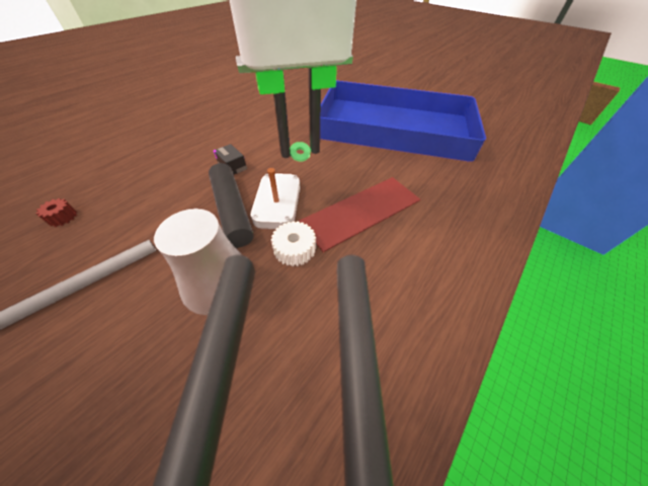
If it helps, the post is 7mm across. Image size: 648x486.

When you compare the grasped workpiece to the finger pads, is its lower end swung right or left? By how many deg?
Can't tell exactly from this view: somewhere between 23 degrees left and 36 degrees right. A closer look or another angle would help.
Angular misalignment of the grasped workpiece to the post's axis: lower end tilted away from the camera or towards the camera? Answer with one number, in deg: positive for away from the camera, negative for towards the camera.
21
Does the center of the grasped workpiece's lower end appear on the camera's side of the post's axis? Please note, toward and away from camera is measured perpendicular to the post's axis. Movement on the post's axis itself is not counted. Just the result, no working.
no
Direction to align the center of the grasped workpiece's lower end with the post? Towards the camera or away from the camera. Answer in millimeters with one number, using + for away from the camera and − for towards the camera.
-17.4
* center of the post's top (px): (271, 170)
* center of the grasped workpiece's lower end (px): (300, 153)
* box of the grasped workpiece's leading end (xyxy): [289, 144, 310, 161]
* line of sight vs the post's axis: 53 degrees
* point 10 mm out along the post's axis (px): (269, 161)
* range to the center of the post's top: 26.7 cm
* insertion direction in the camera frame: [-0.02, 0.64, 0.77]
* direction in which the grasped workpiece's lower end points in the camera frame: [-0.13, 0.33, 0.94]
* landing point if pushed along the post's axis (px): (300, 157)
